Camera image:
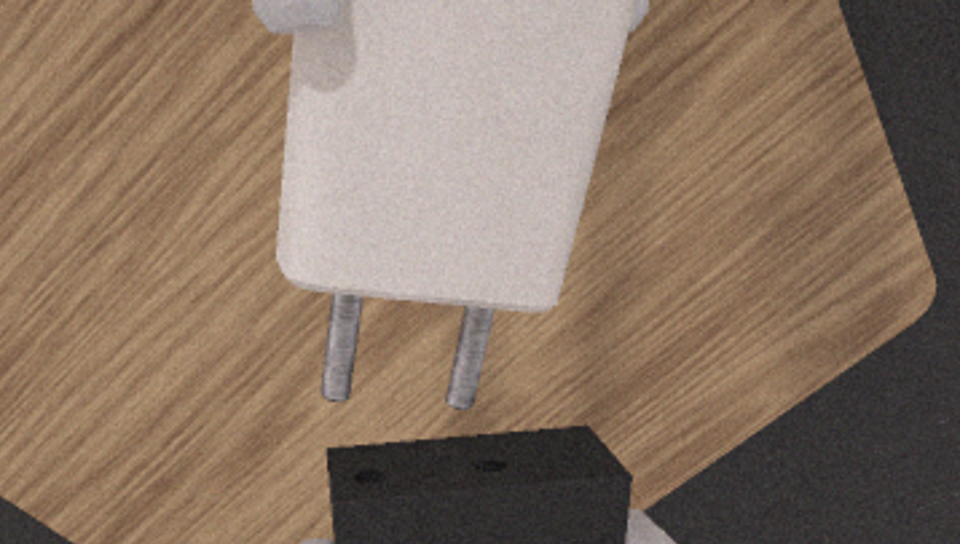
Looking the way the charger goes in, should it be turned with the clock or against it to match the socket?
With it
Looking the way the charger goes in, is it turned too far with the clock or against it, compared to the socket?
Against it
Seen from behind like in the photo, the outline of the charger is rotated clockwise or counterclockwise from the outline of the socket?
counterclockwise
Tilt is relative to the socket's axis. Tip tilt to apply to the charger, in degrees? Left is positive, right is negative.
-12°
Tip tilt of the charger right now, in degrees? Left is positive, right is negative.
+12°
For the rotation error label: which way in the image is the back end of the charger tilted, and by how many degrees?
Right, 12°
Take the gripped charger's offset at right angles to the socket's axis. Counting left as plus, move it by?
-4.6 mm
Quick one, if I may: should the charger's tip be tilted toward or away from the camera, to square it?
Toward
